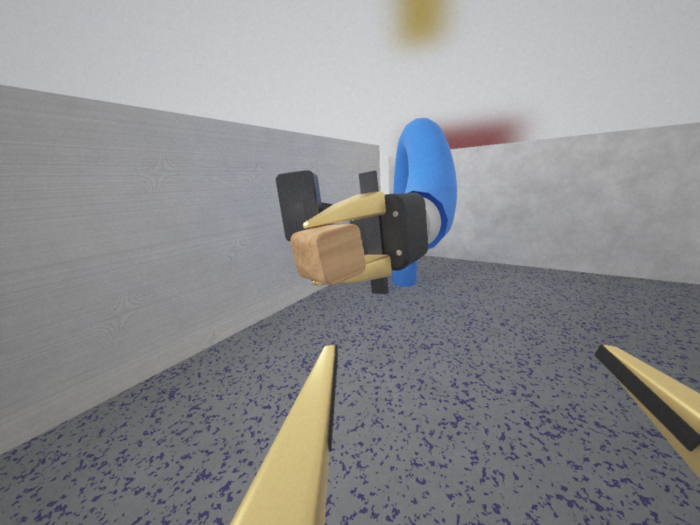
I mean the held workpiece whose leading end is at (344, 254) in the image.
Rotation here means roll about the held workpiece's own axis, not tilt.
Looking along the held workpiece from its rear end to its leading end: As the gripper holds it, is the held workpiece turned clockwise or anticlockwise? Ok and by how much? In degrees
clockwise, 5 deg
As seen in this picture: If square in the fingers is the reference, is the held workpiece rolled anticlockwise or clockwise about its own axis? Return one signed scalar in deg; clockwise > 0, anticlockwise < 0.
-5
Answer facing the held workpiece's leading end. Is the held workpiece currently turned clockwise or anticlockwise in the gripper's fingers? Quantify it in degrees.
anticlockwise, 5 deg
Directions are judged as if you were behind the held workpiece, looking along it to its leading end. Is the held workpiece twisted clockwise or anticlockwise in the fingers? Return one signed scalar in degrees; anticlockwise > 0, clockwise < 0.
-5
